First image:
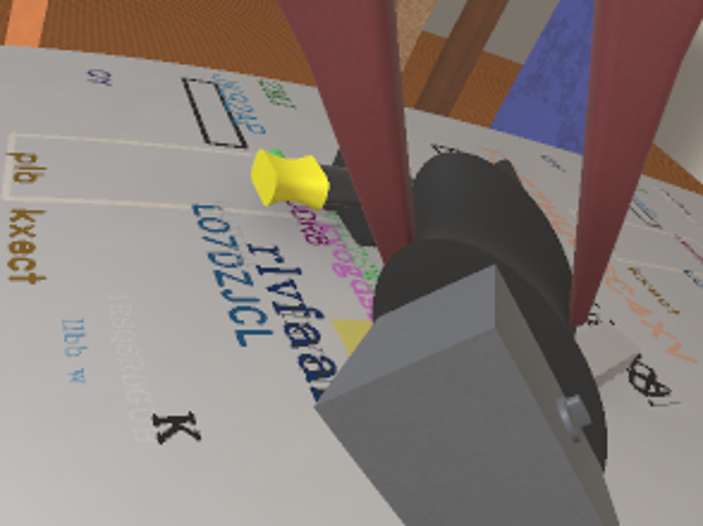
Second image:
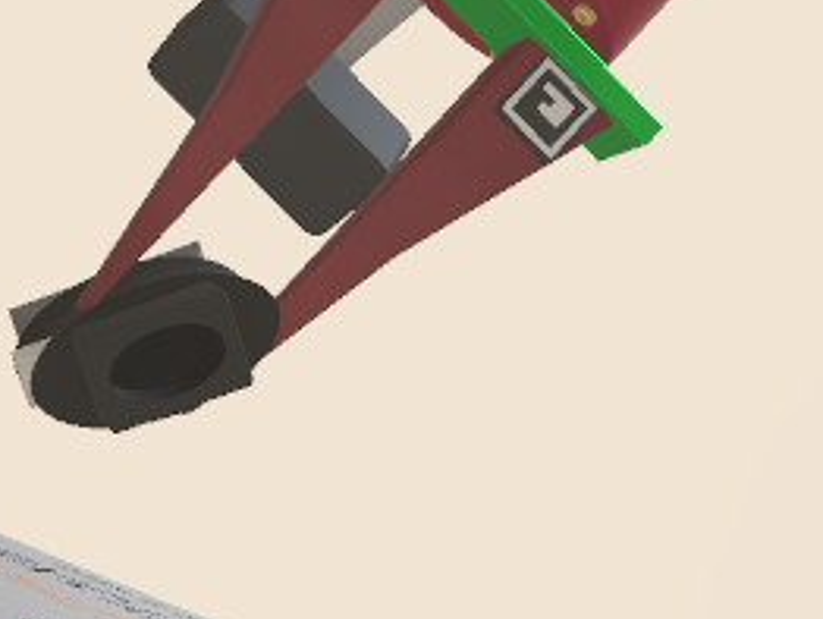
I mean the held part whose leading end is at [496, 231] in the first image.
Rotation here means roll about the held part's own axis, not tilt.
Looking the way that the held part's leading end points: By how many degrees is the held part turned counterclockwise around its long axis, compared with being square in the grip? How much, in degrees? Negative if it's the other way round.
+25.6
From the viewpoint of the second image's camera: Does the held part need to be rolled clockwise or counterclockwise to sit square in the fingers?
Counterclockwise
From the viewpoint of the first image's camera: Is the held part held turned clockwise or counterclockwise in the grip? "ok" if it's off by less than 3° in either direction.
Counterclockwise
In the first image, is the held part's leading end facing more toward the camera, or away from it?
Away
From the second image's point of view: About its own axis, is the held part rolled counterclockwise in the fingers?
No
